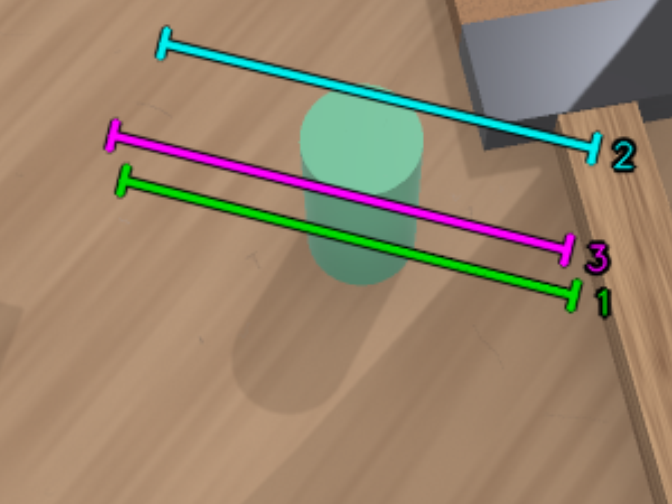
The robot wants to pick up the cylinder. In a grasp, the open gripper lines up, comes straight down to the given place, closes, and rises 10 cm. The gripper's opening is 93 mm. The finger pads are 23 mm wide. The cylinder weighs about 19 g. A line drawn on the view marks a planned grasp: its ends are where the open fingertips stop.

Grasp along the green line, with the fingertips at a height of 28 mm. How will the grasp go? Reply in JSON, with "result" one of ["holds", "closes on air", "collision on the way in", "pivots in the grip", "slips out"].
{"result": "holds"}
